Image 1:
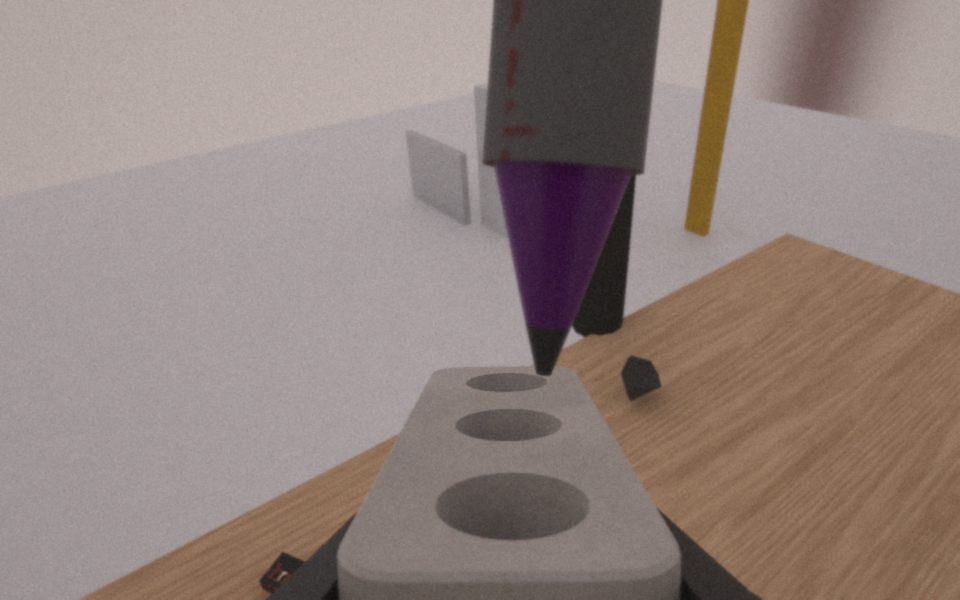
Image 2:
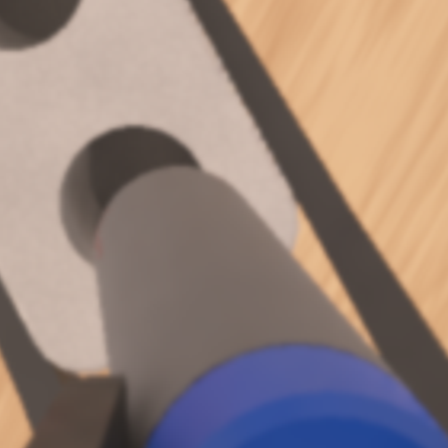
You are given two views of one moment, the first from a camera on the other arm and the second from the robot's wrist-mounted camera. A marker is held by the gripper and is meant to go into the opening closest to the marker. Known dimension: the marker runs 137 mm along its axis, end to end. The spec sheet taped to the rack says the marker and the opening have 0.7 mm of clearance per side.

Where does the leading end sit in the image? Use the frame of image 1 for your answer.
(543, 373)
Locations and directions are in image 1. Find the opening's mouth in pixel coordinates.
(512, 502)
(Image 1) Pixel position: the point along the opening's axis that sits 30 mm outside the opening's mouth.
(507, 269)
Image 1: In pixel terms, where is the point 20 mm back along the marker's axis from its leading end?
(558, 207)
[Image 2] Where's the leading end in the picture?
(165, 223)
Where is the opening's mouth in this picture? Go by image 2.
(134, 202)
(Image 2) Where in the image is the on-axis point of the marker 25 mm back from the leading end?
(179, 254)
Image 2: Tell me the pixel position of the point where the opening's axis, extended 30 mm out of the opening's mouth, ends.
(116, 234)
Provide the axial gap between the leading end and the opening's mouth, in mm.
17.3 mm
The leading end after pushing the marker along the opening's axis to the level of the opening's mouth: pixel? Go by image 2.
(172, 205)
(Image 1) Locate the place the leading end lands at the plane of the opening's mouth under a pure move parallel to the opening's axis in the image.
(546, 511)
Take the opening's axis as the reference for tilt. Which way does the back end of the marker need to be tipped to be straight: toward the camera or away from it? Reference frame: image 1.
The back end needs to be tipped away from the camera.
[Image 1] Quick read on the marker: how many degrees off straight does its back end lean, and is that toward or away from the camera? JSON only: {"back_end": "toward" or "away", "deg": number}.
{"back_end": "toward", "deg": 3}
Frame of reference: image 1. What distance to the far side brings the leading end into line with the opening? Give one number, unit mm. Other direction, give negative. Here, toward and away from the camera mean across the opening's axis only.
2.7
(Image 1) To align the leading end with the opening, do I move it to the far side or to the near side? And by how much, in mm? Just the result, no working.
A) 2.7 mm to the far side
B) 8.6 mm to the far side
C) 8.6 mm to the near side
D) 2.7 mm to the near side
A
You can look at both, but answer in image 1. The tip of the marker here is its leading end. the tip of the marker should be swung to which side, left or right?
right
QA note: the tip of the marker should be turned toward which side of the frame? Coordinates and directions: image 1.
Right
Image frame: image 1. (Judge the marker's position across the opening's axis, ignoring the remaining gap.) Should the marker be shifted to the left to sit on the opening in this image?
Yes
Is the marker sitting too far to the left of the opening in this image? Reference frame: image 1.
No
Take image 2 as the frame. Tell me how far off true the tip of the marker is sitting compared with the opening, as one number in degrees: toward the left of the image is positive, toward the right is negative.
6°
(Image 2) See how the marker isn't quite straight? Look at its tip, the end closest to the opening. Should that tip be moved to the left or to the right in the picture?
Right
